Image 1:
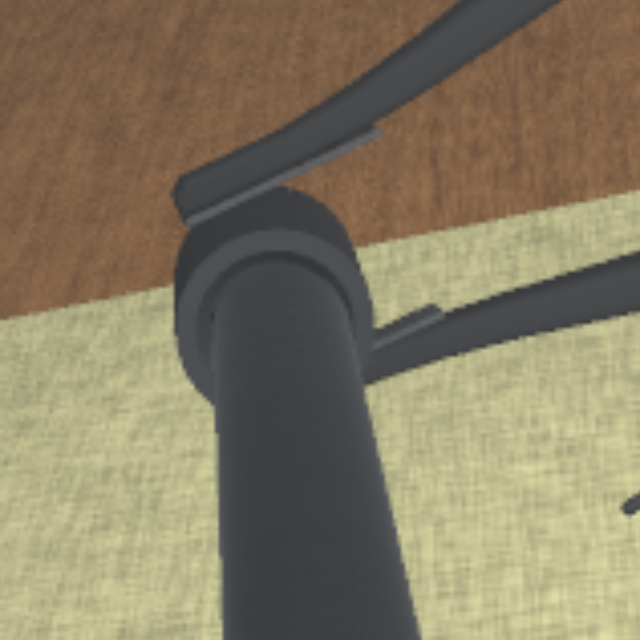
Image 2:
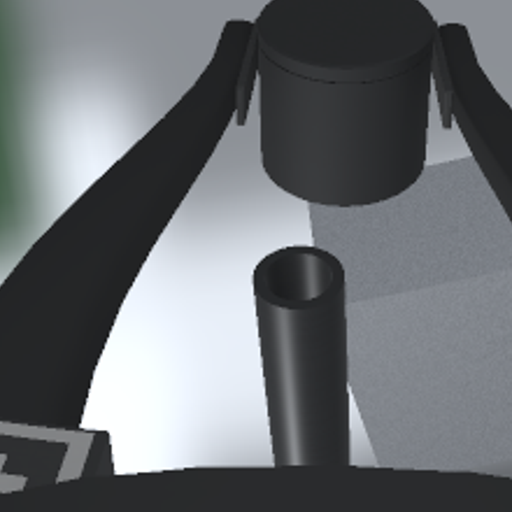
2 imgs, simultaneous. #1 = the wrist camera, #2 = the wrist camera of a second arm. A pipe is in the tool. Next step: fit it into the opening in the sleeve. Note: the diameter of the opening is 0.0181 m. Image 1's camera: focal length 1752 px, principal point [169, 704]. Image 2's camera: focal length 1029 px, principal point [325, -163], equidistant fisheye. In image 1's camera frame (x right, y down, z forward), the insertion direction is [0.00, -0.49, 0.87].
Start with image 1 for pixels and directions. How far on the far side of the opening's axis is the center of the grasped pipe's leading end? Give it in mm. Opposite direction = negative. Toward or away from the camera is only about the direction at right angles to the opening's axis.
-8
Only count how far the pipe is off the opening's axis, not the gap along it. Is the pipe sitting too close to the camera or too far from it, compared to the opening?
Too close
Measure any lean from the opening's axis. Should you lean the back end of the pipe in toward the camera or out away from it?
toward
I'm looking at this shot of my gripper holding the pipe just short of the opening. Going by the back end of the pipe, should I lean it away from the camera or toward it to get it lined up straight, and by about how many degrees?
Toward the camera, 2°
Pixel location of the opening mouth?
[275, 329]
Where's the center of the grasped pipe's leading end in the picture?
[280, 333]
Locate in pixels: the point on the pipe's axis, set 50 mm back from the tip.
[303, 508]
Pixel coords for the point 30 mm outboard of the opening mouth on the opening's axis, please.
[287, 402]
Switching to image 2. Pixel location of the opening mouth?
[343, 154]
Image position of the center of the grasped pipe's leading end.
[298, 276]
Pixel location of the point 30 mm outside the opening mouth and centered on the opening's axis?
[340, 280]
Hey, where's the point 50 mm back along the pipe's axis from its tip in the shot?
[310, 433]
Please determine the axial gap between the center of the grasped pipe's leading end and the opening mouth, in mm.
27 mm
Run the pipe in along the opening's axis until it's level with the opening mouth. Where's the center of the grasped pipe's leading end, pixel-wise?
[297, 161]
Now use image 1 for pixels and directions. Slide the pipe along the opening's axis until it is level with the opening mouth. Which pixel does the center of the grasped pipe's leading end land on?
[269, 273]
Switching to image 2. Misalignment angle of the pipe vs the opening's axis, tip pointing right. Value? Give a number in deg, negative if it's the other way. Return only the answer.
-2
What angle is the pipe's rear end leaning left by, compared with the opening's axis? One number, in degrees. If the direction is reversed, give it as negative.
-2
